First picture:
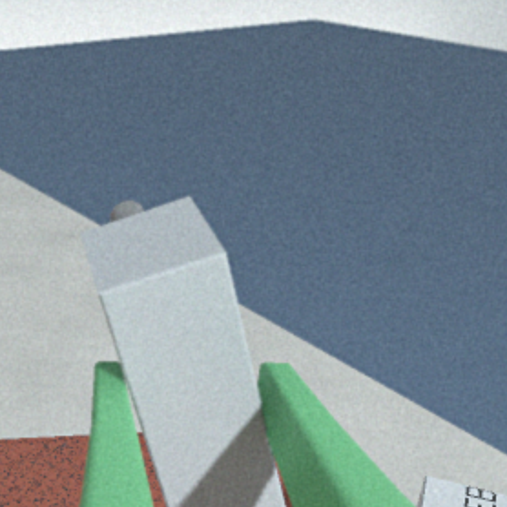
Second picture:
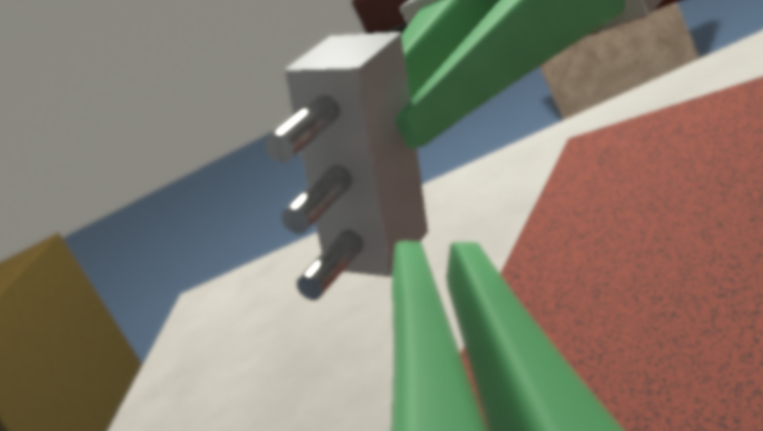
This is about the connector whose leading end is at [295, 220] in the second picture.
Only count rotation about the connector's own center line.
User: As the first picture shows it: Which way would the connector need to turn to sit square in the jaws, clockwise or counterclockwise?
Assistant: clockwise

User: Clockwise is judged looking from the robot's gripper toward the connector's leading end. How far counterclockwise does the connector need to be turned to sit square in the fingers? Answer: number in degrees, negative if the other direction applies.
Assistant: -19

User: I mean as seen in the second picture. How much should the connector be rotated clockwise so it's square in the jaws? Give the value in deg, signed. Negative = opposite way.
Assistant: -19

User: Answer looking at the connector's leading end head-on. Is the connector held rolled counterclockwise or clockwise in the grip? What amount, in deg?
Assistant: 19° clockwise

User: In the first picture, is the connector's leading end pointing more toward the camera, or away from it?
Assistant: away
